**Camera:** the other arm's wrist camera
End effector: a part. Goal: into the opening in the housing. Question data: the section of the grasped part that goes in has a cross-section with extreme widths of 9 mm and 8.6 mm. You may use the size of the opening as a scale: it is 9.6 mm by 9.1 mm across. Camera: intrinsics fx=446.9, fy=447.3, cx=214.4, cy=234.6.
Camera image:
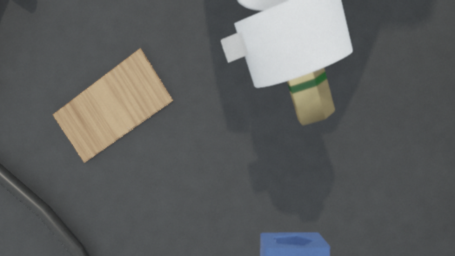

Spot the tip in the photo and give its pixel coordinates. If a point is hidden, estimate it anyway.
(315, 118)

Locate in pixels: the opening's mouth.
(293, 239)

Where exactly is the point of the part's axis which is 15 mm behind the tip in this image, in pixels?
(298, 55)

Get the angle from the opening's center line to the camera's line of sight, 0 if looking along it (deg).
75

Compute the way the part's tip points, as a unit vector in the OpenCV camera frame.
[0.35, 0.85, 0.38]

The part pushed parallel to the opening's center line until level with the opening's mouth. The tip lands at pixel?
(311, 231)

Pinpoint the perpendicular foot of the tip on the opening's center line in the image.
(296, 118)

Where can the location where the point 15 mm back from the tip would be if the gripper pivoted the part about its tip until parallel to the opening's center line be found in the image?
(318, 51)

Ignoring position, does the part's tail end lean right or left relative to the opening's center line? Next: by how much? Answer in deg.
17° left

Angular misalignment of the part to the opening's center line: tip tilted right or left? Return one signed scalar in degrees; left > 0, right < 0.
-17

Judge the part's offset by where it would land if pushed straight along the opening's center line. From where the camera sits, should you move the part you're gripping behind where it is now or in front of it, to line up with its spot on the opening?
In front

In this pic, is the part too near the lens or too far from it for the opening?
Too far

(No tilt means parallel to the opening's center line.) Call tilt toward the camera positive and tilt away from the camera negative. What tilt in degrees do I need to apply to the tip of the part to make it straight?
+13°
